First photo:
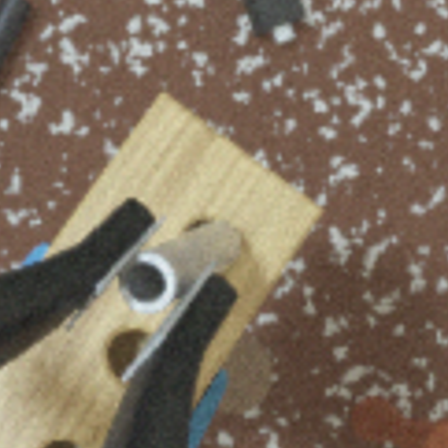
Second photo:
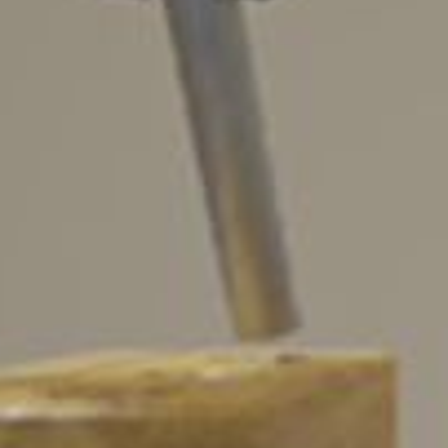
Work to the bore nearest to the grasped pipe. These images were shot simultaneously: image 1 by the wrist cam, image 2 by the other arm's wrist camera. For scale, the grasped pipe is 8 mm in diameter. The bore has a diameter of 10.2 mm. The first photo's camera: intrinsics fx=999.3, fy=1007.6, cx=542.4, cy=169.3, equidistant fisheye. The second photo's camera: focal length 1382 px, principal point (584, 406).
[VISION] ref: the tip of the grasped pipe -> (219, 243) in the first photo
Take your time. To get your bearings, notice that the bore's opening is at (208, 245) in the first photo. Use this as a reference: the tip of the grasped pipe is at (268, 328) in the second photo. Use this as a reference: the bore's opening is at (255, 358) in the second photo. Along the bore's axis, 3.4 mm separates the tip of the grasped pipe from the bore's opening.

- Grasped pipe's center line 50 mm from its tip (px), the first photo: (147, 282)
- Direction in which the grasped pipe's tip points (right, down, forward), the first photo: [-0.13, -0.03, 0.99]
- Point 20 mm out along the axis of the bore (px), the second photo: (251, 183)
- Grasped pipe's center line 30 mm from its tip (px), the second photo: (215, 68)
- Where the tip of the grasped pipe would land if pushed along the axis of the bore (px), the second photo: (269, 358)
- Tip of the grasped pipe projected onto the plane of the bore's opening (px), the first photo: (218, 245)
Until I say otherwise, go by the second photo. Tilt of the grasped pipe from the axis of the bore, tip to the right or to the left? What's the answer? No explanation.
Right
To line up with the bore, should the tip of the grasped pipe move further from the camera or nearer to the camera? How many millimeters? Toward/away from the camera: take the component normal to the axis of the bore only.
Nearer, 0.7 mm
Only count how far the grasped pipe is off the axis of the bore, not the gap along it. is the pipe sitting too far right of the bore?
yes
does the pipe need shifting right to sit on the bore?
no
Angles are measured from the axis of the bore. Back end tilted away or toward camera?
toward
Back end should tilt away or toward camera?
away
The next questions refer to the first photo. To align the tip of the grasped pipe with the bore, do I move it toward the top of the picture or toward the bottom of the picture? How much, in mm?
Down, 0.2 mm
